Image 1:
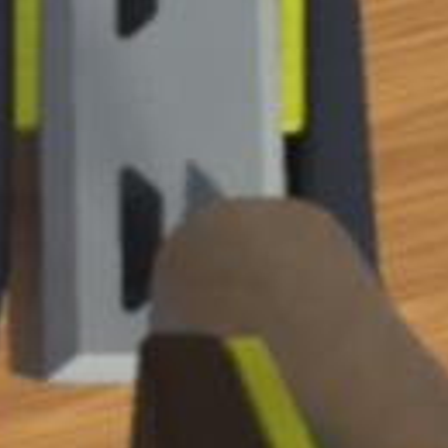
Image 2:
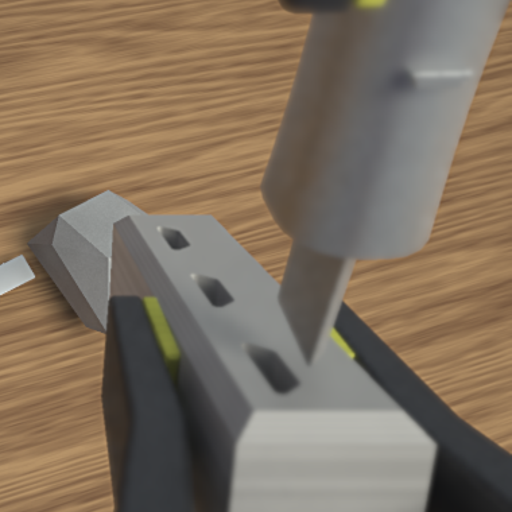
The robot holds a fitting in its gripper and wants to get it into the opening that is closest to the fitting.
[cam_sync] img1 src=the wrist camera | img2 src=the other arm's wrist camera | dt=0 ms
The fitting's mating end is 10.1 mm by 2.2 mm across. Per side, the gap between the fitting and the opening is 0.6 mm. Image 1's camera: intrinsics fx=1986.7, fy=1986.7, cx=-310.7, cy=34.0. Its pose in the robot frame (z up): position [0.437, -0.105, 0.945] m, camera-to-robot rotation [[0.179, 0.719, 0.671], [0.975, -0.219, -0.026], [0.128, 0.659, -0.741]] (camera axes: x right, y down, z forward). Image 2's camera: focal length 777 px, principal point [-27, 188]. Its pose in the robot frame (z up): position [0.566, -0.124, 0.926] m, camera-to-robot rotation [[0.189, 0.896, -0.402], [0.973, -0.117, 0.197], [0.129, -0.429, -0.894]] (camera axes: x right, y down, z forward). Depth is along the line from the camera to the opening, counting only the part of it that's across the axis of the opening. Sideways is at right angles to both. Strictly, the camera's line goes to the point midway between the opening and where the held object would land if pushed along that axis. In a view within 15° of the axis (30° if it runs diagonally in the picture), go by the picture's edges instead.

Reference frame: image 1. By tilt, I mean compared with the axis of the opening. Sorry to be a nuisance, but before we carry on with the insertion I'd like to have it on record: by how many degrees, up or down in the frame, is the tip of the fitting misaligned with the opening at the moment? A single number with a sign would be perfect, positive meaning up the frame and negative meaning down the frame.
+20.6°
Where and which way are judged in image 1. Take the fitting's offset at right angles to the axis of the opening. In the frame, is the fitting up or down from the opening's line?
It's up from the line in the frame.
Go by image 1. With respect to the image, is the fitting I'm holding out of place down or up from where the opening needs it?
up
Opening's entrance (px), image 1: [141, 239]
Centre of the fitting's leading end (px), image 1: [196, 221]
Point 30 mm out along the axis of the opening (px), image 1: [255, 227]
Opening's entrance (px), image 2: [272, 366]
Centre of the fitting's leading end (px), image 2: [301, 331]
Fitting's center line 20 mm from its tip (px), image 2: [349, 180]
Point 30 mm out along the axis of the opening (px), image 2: [304, 86]
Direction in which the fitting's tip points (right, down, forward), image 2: [0.03, 0.81, 0.59]
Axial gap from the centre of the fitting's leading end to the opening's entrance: 3.5 mm
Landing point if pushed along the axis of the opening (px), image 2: [298, 361]
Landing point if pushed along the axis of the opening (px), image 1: [184, 222]
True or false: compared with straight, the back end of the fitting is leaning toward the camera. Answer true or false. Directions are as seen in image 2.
true
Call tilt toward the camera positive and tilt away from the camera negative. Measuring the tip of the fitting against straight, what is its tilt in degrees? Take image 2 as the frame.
-19.7°
